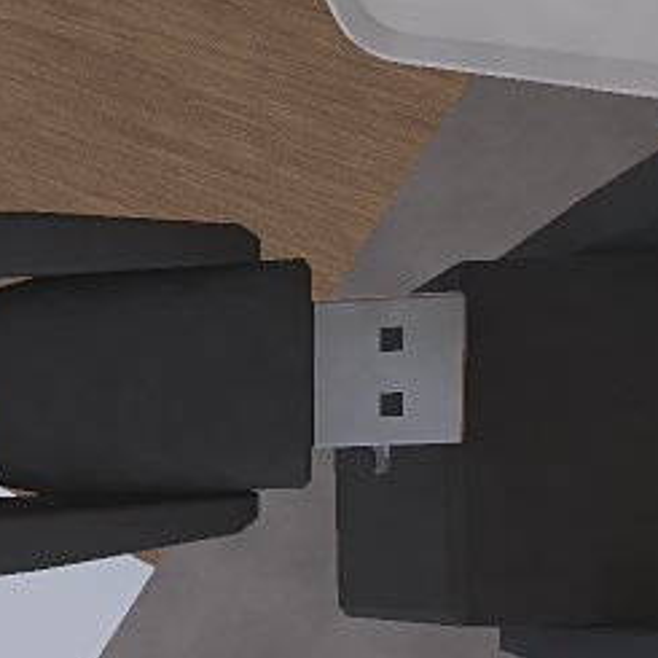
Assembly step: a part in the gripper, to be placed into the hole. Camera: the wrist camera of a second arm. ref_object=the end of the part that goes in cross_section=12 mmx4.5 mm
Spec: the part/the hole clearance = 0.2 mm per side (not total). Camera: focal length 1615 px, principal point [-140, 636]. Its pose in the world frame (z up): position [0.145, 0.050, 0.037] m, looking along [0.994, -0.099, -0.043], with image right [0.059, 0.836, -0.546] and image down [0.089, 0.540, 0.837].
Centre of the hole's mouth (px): [380, 407]
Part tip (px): [462, 366]
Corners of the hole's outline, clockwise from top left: [372, 347], [386, 340], [388, 467], [375, 471]
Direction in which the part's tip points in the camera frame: [0.97, -0.01, -0.24]

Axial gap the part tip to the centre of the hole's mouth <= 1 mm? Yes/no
Yes
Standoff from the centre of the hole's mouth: 1 mm
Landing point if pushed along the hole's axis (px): [469, 366]
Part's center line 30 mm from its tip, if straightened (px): [94, 381]
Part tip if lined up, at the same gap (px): [374, 407]

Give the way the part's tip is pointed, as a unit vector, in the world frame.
[-0.19, 0.83, -0.53]

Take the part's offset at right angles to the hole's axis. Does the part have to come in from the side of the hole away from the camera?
No

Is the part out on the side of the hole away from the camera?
No

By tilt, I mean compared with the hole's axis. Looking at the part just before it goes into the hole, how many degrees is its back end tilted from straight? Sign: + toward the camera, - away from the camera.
-11°

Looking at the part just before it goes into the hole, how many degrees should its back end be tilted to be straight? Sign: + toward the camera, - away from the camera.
+11°

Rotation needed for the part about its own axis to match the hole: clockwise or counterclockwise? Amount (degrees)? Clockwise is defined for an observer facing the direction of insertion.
Counterclockwise, 11 deg

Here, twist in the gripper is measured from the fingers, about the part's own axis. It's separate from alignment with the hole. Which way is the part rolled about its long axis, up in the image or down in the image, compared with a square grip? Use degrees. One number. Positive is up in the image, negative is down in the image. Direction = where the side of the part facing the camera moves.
1
